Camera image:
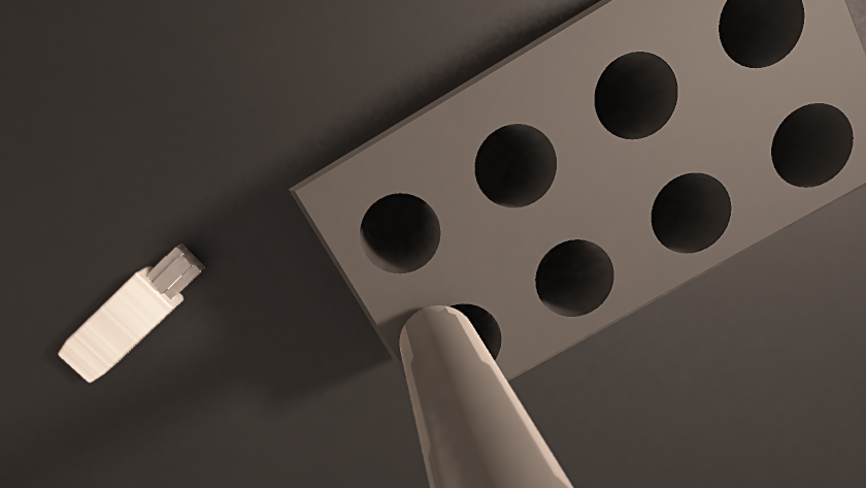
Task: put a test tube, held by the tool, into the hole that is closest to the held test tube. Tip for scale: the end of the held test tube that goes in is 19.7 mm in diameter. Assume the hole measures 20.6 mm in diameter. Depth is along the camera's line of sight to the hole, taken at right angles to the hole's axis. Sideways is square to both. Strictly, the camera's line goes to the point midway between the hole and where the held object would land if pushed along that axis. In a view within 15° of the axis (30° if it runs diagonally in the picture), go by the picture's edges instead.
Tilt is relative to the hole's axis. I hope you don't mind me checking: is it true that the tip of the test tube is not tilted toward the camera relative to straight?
No
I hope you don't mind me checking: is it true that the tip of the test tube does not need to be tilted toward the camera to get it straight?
Yes
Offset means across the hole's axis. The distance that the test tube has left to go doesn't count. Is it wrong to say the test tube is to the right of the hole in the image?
Yes
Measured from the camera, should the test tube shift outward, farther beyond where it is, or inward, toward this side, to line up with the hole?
Outward
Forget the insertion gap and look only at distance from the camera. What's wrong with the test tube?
Too close to the camera.
